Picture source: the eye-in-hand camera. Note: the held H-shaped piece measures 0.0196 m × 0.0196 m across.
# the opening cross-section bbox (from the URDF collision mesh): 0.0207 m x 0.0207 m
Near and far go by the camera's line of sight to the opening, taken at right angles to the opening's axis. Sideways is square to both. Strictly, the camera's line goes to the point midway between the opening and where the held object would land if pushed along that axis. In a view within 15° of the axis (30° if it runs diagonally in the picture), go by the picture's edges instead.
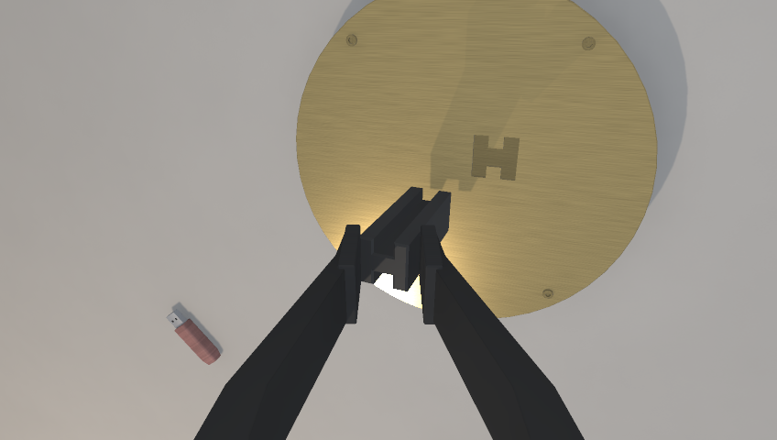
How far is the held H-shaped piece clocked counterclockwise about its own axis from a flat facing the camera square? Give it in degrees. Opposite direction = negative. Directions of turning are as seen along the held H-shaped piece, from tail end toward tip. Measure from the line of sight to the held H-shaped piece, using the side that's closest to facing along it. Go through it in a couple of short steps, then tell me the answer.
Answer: Across its tip, its midline runs from (412,205) to (448,210)
Square to the camera, that would run from (416,196) to (444,220)
So it's rolled about 34° counterclockwise
Final answer: +34
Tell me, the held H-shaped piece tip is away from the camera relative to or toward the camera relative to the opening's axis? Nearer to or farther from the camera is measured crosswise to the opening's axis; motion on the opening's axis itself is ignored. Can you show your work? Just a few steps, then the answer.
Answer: Tip at (430,207), opening at (494,157)
Gap along the axis ≈ 14.2 mm
Pushed straight in, it lands at (437,196)
Its miss has a component of 59.4 px away from the camera
Scale that way ≈ 1.91 px/mm
Offset = 59.4 / 1.91 = 31.1 mm
Final answer: Away
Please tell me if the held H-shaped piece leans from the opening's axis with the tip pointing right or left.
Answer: Right
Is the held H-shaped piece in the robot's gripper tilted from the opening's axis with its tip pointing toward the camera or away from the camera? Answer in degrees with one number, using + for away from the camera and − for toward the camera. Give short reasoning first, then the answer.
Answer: If it were straight, the held H-shaped piece would be seen about 28° from end-on
It's seen about 27° from end-on
Its tail end leans 28 - 27 = 1° toward the camera, so its tip points away from the camera
Final answer: +1
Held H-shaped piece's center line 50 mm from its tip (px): (392,252)
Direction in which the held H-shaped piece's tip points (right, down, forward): [0.37, -0.37, 0.85]
